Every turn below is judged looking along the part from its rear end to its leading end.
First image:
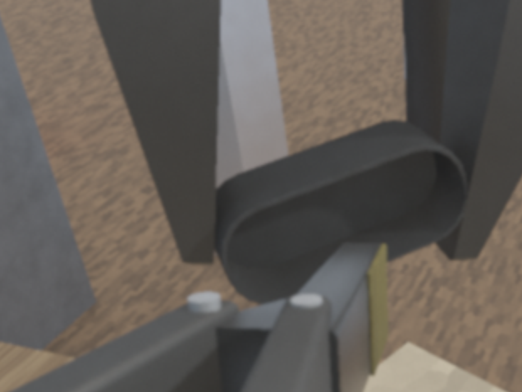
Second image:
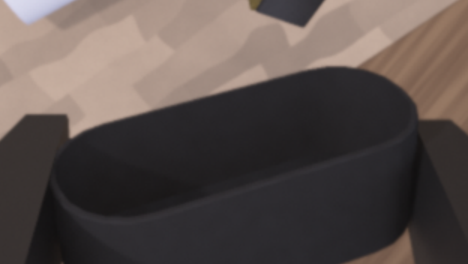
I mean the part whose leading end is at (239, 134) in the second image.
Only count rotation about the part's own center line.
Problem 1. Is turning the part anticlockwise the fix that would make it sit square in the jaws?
yes
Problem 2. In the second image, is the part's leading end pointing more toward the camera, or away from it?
toward
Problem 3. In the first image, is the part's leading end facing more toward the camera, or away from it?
toward
